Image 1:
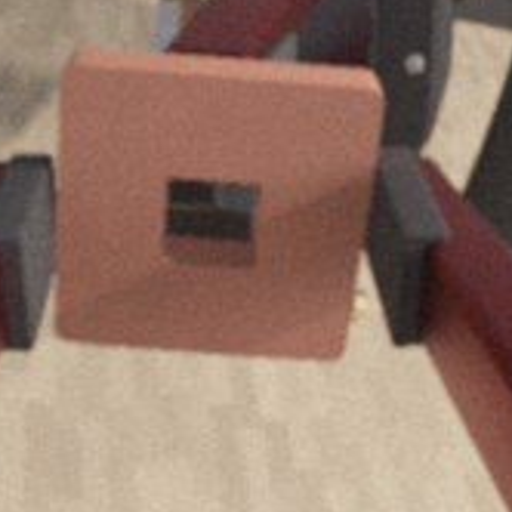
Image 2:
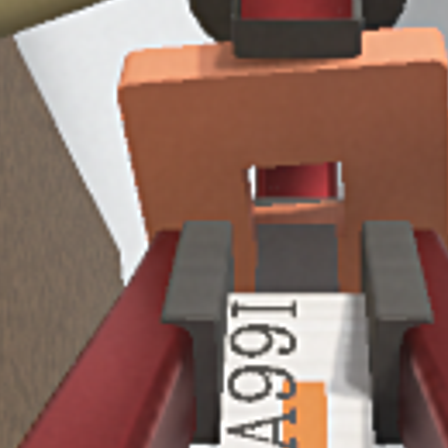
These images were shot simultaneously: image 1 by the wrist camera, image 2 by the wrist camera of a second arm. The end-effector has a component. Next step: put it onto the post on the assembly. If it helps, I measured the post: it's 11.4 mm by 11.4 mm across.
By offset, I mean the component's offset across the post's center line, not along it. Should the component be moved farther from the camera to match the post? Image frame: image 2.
Yes
